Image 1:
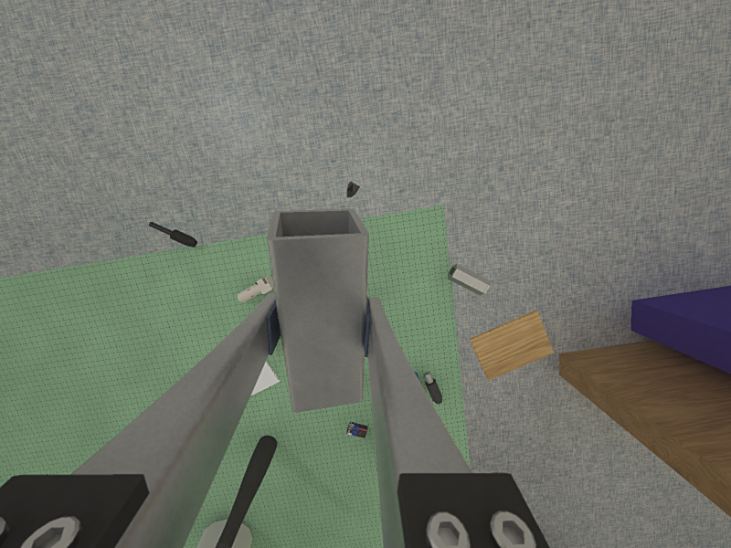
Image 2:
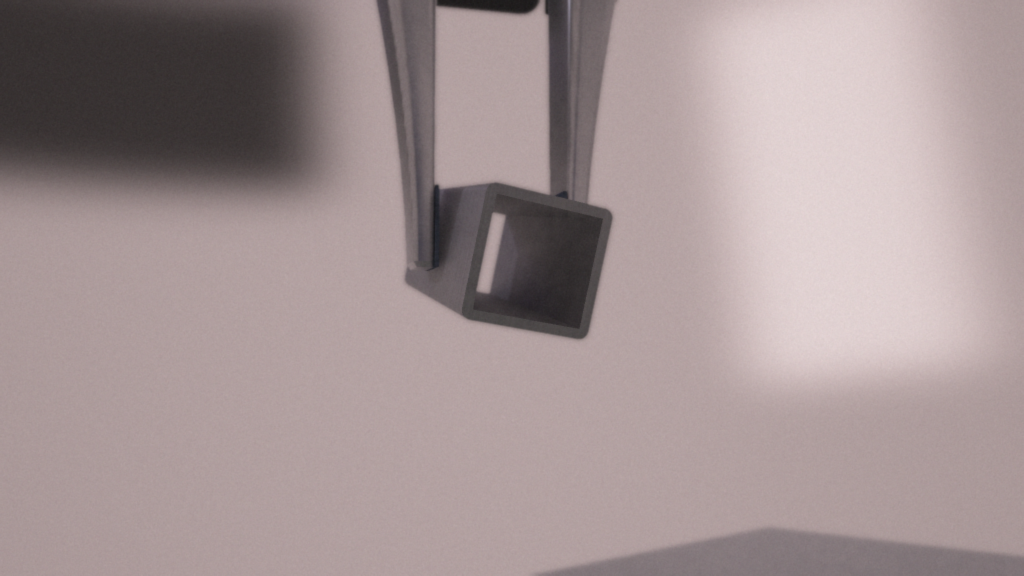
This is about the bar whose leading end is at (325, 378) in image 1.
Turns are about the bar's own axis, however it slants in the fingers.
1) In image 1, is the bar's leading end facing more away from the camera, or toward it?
away

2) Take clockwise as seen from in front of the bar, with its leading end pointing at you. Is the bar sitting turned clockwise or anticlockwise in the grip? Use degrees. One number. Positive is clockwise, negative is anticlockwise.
+10
